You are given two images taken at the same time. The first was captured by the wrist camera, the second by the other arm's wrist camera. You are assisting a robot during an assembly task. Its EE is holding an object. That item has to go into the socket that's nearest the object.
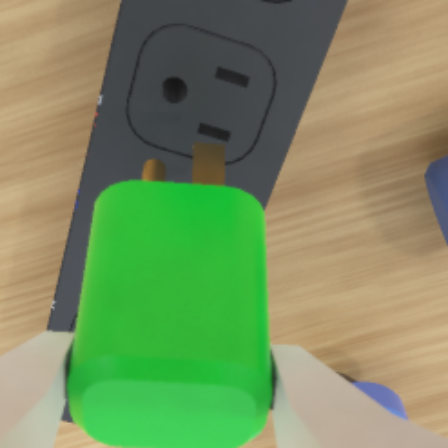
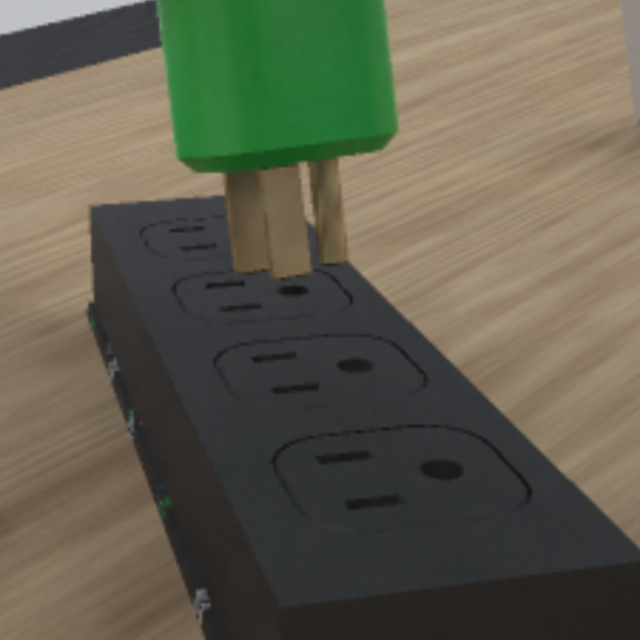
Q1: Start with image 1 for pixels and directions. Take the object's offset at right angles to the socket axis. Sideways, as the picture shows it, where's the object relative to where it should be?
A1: Too far left
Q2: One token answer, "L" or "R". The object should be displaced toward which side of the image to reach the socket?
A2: R
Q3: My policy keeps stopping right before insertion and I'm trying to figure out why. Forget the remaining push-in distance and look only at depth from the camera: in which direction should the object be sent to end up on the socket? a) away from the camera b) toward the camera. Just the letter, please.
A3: b
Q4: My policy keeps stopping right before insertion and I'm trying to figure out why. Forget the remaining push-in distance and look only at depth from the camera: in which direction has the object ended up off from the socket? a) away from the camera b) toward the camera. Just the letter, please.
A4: a
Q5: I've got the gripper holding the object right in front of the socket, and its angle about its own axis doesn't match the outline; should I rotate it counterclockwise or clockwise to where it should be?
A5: Rotate it 13° clockwise.
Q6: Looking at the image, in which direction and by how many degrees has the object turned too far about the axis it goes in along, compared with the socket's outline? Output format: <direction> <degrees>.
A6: counterclockwise 13
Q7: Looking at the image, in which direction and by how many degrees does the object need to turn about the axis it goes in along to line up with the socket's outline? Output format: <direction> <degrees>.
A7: clockwise 13
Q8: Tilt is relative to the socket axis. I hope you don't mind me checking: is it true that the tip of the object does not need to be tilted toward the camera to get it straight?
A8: Yes
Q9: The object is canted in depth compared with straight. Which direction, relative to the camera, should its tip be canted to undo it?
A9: Away from the camera
